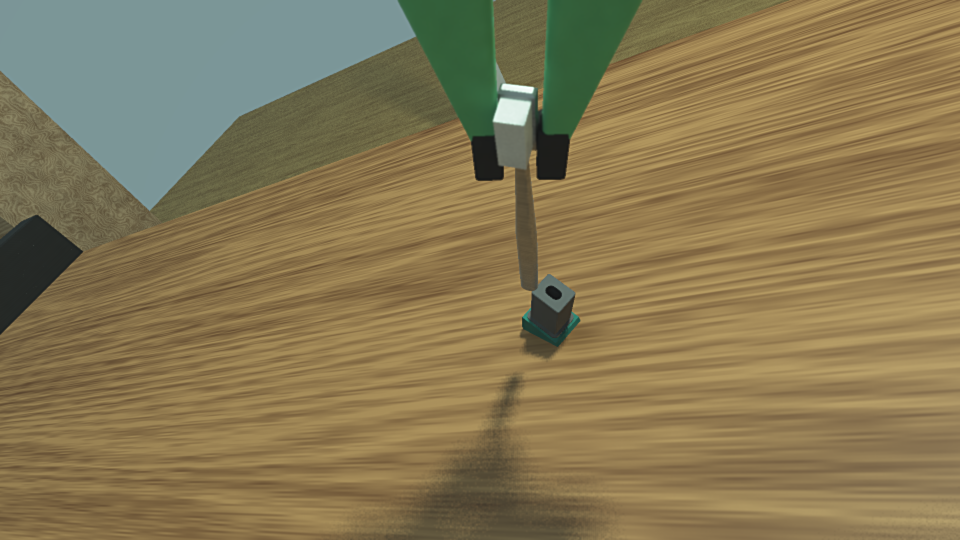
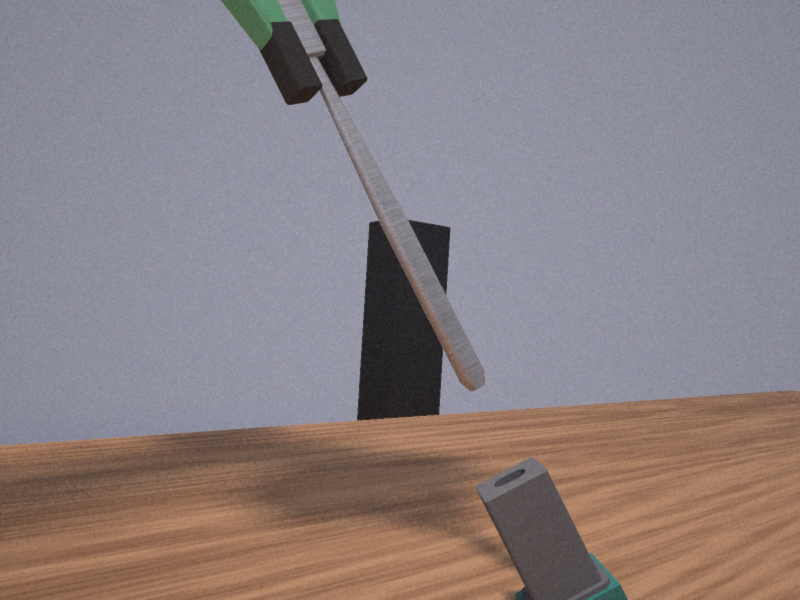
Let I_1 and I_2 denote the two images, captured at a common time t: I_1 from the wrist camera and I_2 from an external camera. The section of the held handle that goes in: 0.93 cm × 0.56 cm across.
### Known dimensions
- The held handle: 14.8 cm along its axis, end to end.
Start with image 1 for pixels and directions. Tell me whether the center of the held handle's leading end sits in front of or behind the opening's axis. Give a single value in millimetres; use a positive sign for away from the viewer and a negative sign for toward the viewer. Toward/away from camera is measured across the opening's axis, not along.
-10.3

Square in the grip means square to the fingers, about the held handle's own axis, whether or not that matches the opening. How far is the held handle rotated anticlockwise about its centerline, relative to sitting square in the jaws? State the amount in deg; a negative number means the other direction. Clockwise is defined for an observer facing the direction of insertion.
-13

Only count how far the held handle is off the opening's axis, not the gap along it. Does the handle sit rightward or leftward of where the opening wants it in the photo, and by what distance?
Leftward, 13.4 mm

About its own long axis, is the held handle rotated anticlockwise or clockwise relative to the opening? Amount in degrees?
Anticlockwise, 27°

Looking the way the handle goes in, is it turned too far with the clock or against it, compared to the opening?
Against it

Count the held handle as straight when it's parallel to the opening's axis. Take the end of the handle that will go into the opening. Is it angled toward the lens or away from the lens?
Away from the lens

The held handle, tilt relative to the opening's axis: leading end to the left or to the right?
Right

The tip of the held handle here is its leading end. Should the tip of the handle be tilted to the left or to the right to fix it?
The tip should be tilted to the left.
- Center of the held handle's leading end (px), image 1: (529, 287)
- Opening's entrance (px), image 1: (553, 292)
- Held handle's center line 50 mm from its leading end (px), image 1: (527, 245)
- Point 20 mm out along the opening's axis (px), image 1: (555, 277)
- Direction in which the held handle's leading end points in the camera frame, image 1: [0.12, 0.40, 0.91]
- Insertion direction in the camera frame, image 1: [0.08, 0.45, 0.89]
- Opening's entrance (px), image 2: (509, 477)
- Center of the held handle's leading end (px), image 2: (478, 387)
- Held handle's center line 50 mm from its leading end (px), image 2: (408, 251)
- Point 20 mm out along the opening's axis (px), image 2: (479, 418)
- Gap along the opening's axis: 25.4 mm
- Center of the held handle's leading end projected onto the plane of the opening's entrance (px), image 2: (512, 457)
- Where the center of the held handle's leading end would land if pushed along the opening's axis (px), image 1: (528, 306)
